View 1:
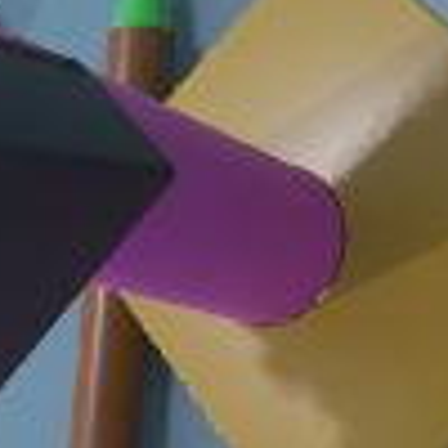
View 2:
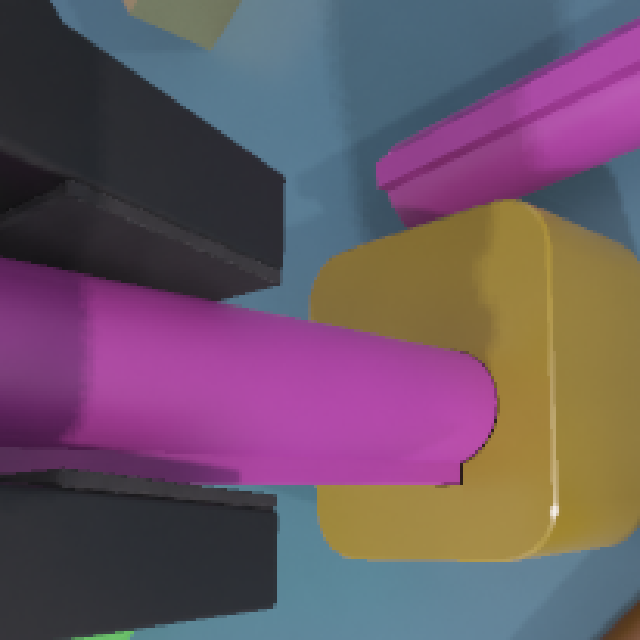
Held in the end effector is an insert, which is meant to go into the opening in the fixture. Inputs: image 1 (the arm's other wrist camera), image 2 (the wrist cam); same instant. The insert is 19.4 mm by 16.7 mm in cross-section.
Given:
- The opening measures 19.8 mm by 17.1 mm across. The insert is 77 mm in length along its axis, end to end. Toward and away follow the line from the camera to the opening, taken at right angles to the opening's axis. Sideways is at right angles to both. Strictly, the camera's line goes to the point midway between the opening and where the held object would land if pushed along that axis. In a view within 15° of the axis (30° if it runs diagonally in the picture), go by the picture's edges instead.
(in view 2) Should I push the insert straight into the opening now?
Yes. It's lined up and straight, so push it straight in.
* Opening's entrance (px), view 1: (268, 245)
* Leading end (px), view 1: (267, 244)
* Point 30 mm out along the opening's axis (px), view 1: (92, 172)
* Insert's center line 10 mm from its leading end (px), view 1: (214, 226)
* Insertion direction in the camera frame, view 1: [0.66, 0.16, 0.73]
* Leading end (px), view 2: (444, 408)
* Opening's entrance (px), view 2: (446, 409)
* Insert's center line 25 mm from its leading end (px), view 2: (337, 396)
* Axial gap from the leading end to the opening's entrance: 0 mm
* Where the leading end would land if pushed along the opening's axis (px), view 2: (446, 408)
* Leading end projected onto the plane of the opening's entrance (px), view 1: (268, 245)
